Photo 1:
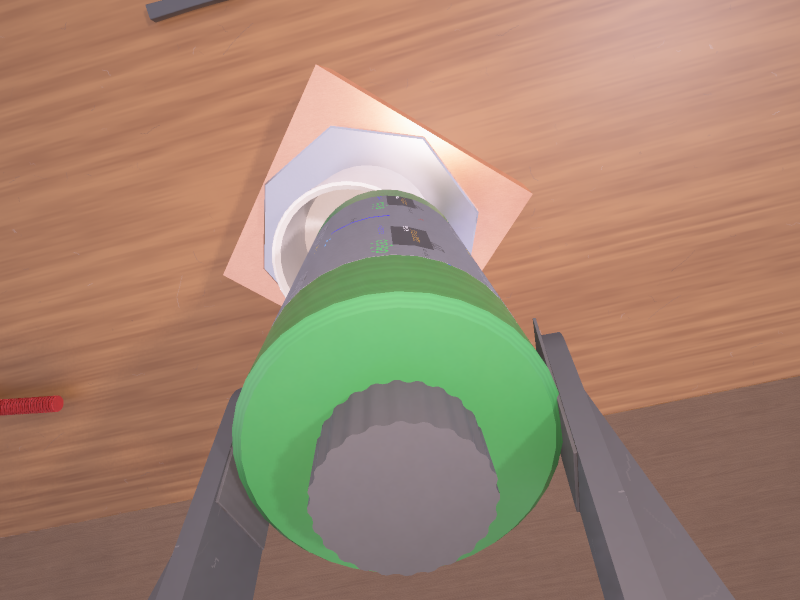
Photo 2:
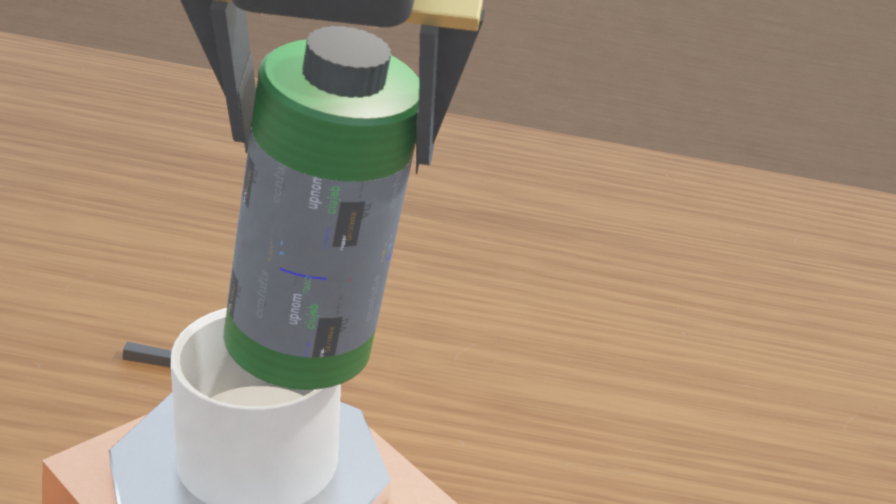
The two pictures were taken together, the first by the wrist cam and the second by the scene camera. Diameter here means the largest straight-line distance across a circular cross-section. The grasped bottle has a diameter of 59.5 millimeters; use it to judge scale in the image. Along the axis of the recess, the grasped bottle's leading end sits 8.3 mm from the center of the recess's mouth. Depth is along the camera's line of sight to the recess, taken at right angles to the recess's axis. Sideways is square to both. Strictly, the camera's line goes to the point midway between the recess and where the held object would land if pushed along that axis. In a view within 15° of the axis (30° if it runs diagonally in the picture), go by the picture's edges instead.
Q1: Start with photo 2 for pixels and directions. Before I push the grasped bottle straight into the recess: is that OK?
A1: Not yet. Tilt the grasped bottle's back end 7.0 deg left, pivoting on its leading end. Shift the grasped bottle 0.016 m left and 0.004 m to the far side. Then slide it straight in.
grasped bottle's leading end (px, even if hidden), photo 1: (386, 262)
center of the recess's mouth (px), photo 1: (350, 263)
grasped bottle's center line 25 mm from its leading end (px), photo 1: (388, 282)
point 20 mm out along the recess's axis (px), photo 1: (341, 278)
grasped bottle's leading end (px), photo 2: (297, 343)
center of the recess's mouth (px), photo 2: (256, 353)
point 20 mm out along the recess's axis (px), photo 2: (256, 314)
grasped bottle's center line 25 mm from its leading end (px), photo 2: (305, 294)
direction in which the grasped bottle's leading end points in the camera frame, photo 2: [-0.20, 0.80, 0.56]
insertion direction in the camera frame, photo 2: [-0.07, 0.83, 0.55]
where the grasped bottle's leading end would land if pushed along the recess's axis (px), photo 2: (296, 360)
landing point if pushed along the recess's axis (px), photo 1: (388, 257)
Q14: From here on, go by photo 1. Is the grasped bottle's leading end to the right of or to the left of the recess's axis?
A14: right
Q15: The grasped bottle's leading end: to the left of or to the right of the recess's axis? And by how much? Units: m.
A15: 0.013 m right
